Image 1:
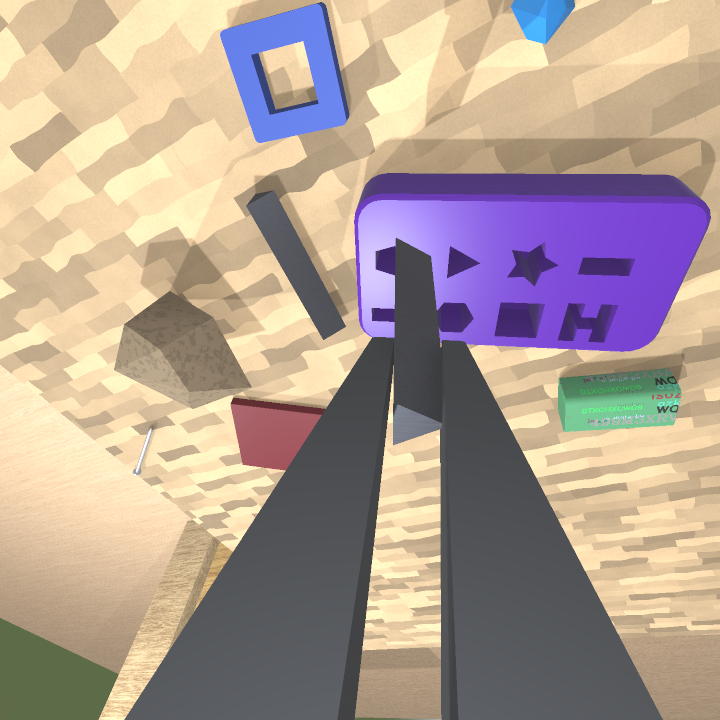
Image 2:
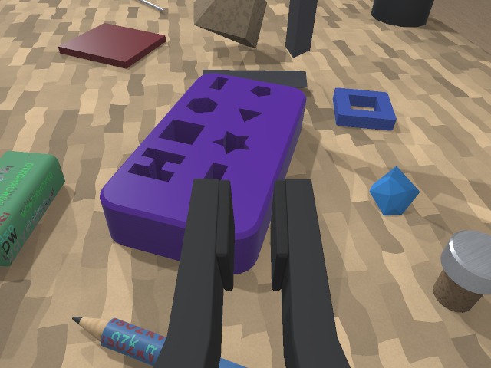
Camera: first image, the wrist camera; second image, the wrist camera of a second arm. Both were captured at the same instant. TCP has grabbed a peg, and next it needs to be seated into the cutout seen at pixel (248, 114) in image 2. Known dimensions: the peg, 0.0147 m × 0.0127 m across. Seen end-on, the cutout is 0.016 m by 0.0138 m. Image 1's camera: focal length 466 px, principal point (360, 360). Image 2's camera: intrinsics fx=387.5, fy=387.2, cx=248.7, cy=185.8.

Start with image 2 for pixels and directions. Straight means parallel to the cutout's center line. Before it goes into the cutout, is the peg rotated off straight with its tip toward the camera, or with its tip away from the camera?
It's rotated with its tip away from the camera.
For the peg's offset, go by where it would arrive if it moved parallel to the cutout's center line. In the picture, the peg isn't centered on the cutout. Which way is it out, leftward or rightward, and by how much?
Rightward, 23.9 mm
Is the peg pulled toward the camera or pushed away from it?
pushed
